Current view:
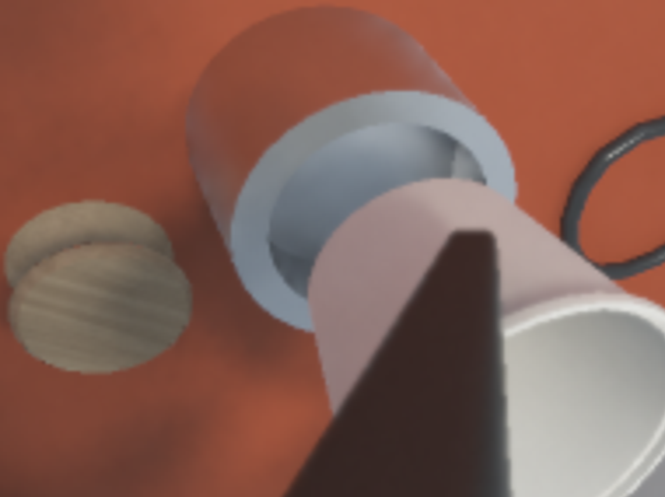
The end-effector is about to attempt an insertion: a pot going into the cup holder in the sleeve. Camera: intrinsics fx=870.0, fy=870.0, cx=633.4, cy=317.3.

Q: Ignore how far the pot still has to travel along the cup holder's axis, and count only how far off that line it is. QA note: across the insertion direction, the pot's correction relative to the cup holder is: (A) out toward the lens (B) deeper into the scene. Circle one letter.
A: B
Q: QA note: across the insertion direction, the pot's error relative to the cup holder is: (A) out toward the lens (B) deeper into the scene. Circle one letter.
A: A
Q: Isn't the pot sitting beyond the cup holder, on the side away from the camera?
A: No
